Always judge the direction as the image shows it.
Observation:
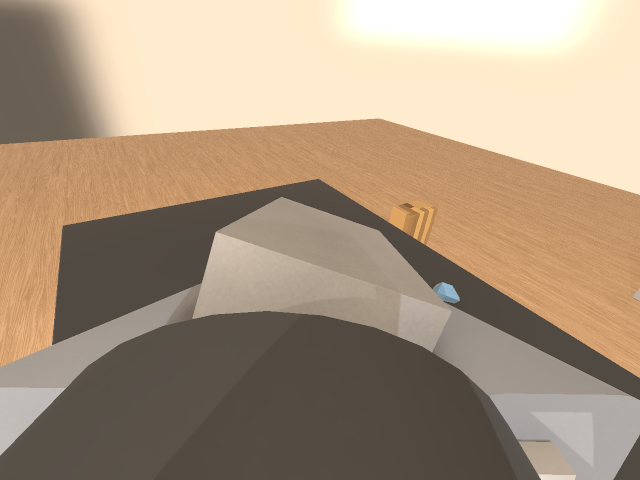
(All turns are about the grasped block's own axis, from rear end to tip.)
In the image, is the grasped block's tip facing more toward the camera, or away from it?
away
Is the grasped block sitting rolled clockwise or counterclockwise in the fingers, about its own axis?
clockwise
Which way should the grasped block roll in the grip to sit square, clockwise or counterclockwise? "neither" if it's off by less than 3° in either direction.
counterclockwise
